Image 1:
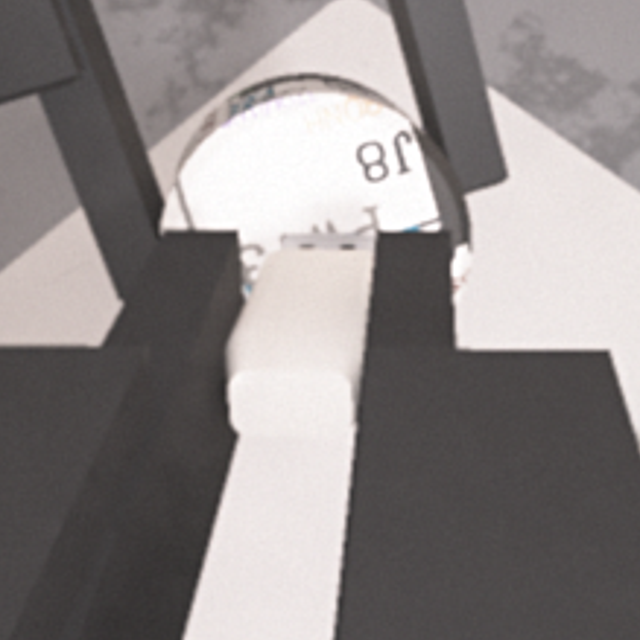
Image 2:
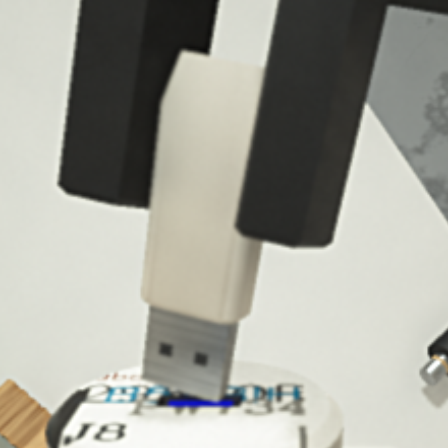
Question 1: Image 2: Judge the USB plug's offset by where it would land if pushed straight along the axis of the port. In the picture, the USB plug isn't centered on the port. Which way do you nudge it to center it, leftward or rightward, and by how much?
Rightward, 2.2 mm
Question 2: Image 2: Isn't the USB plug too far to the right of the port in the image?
No
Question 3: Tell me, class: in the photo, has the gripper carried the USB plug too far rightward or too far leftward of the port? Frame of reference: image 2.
It has carried it too far leftward.
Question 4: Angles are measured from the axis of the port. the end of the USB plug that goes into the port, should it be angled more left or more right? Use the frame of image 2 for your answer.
right
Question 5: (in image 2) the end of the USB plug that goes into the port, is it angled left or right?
left
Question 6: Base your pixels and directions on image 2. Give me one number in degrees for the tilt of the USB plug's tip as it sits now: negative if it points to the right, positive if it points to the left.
+11°
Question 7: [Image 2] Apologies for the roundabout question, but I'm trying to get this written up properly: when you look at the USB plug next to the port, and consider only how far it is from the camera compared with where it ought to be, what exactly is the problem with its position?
It's too close to the camera
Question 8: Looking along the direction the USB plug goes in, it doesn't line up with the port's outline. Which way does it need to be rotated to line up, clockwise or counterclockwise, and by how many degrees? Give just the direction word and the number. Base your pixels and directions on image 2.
counterclockwise 16
